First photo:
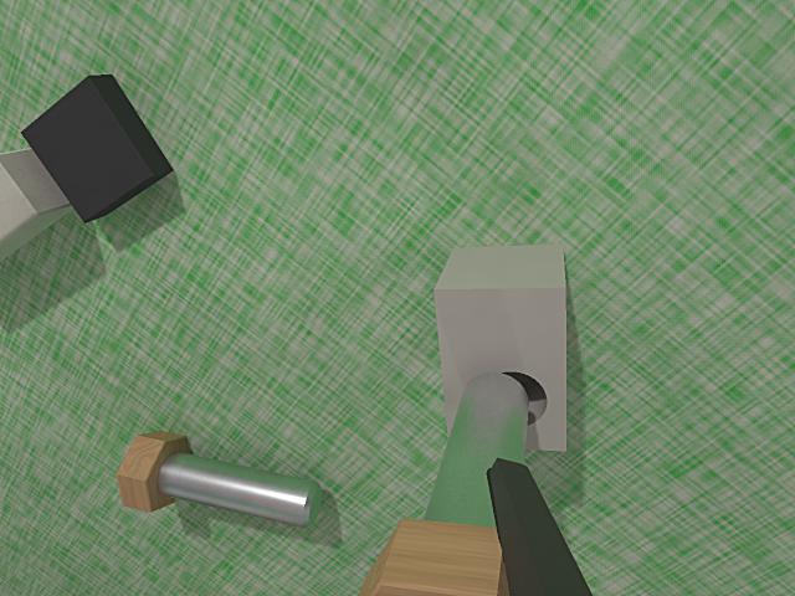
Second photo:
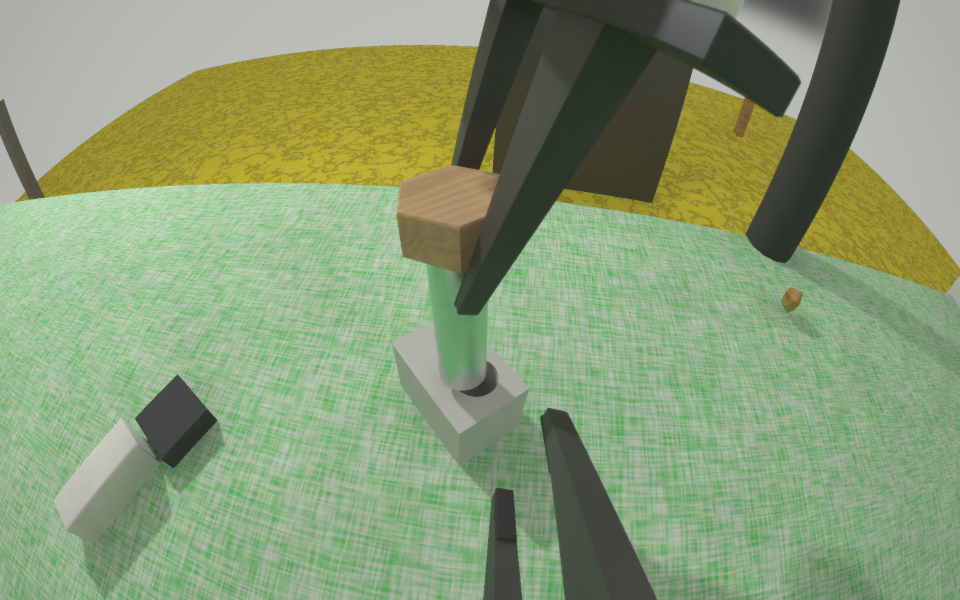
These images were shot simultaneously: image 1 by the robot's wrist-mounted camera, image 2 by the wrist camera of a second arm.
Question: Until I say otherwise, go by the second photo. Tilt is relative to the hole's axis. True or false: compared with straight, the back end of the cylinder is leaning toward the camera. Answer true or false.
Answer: false
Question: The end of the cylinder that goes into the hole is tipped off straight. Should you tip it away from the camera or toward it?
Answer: away
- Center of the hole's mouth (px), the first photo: (513, 400)
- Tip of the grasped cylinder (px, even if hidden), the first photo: (495, 398)
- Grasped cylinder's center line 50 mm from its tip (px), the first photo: (472, 519)
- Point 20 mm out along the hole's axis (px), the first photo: (509, 442)
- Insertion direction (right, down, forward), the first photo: [0.24, -0.39, 0.89]
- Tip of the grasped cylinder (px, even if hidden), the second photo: (462, 373)
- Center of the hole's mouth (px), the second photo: (475, 376)
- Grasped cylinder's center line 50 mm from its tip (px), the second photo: (458, 282)
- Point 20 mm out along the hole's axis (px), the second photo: (477, 348)
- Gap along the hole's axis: 0.35 cm
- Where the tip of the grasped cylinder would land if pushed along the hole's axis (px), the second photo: (462, 378)
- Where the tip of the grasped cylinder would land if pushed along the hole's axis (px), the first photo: (496, 391)
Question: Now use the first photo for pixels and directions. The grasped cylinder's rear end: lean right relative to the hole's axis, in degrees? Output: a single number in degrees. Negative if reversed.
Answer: -1
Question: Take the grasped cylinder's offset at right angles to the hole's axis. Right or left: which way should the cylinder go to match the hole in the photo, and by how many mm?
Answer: Right, 5.1 mm
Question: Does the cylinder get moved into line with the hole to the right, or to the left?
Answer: right
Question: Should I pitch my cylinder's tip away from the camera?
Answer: No.
